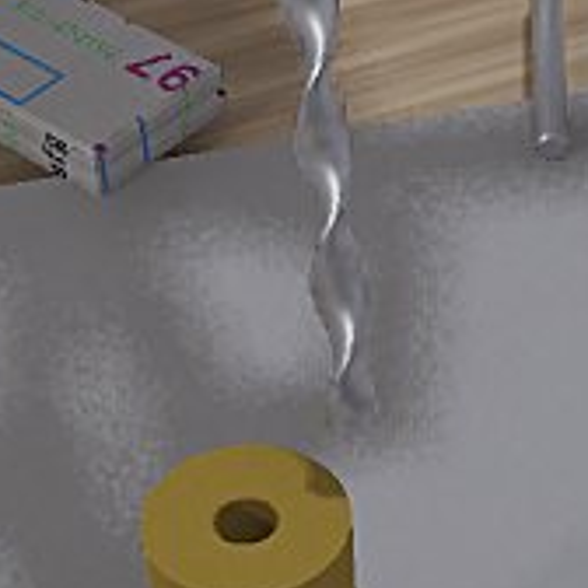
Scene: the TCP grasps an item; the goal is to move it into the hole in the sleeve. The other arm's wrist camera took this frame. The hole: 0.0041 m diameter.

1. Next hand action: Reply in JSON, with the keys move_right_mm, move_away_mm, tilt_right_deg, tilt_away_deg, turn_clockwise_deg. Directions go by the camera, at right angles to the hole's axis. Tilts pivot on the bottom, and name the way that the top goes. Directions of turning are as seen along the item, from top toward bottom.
{"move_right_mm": -7.3, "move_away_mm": -0.6, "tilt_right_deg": 2, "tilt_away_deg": -20, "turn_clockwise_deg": 0}
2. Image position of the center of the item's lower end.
(352, 422)
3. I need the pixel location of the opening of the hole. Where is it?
(245, 519)
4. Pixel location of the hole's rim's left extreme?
(213, 521)
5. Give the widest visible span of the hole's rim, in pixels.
64
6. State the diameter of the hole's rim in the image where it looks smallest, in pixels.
46
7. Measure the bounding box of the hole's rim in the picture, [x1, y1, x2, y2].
[213, 495, 277, 542]
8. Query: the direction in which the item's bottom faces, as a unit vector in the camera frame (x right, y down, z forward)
[0.07, 0.85, 0.52]
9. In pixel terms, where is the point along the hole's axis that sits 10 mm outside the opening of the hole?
(233, 406)
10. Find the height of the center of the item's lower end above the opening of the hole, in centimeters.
0.72
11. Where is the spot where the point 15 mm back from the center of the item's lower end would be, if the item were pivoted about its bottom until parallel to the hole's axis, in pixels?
(341, 232)
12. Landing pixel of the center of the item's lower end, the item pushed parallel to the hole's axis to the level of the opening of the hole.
(357, 503)
